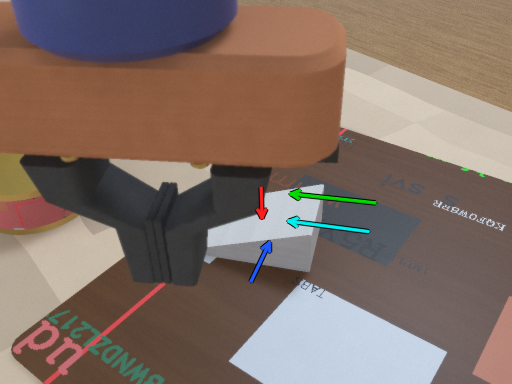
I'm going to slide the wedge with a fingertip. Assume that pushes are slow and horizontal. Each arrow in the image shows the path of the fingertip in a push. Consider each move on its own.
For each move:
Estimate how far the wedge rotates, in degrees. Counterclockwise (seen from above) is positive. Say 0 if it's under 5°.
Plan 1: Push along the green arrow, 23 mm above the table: 28
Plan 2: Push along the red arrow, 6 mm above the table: 7
